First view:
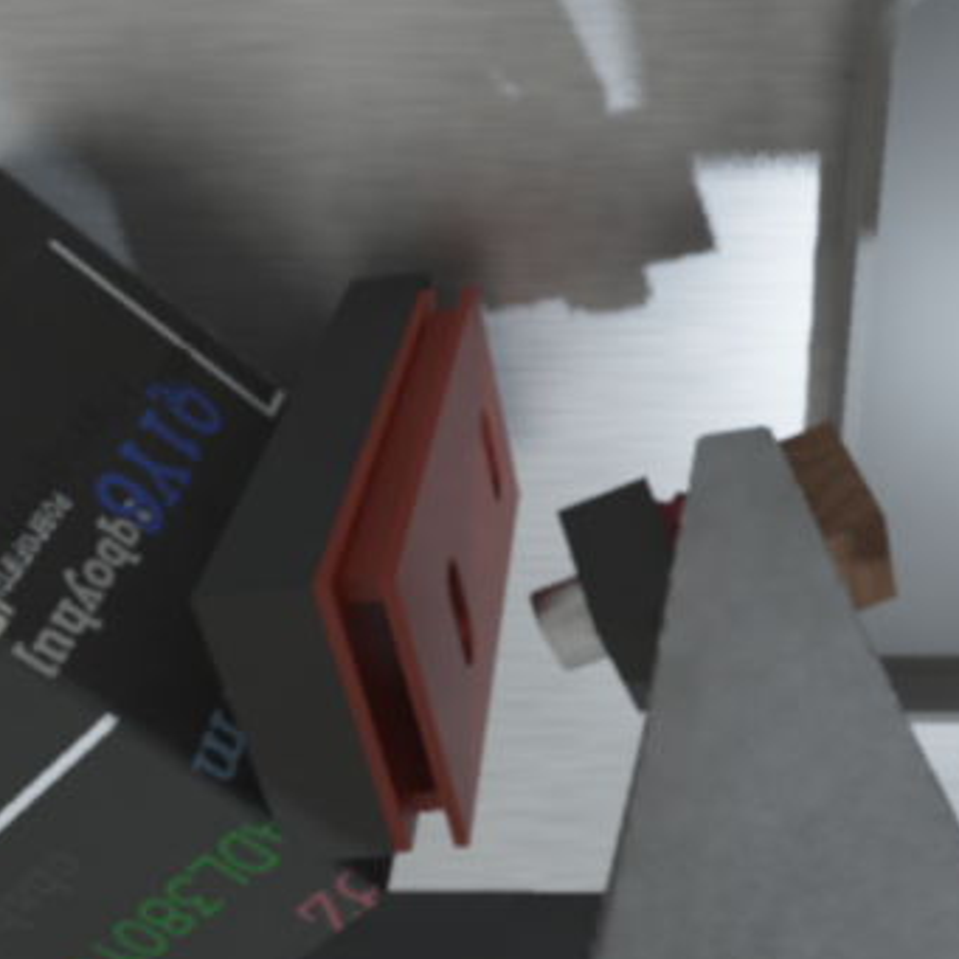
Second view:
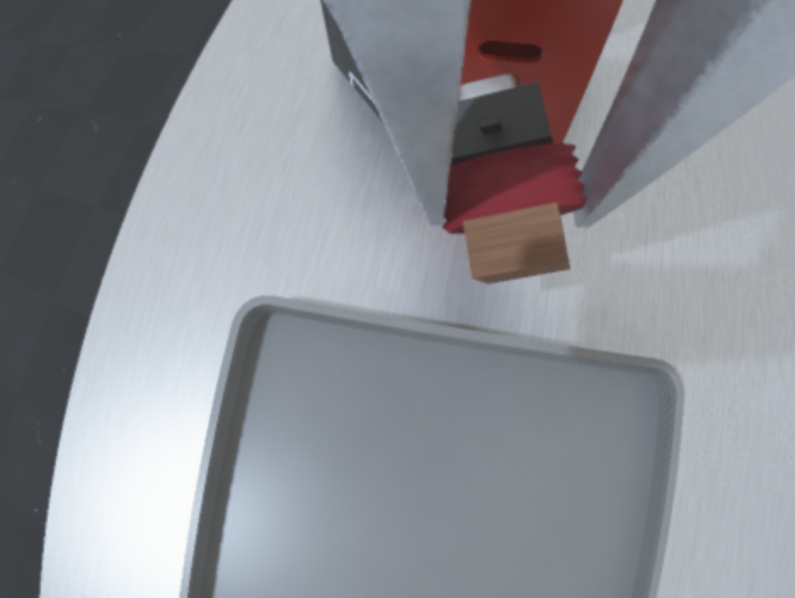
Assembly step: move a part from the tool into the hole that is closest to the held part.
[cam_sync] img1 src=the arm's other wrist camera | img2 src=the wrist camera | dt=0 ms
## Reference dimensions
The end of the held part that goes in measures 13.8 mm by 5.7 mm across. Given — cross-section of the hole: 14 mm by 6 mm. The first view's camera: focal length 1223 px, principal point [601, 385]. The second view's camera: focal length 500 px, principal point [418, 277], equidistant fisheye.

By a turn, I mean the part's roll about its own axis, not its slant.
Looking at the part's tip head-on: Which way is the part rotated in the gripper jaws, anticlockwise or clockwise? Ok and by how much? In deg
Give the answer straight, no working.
clockwise, 19°

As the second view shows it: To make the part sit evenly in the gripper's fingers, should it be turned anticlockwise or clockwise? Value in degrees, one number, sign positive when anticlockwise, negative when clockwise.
-19
